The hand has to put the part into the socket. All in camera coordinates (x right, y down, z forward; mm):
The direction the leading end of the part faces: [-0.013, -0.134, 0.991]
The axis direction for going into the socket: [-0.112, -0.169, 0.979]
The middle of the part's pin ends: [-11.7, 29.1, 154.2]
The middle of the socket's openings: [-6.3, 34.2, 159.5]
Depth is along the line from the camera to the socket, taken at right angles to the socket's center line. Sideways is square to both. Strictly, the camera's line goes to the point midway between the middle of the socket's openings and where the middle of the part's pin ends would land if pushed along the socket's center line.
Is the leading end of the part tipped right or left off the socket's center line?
right

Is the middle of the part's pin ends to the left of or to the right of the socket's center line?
left

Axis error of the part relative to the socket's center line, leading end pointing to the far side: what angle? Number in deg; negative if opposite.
3

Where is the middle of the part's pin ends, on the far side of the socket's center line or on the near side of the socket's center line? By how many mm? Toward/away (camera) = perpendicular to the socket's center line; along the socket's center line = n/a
6.6 mm to the near side
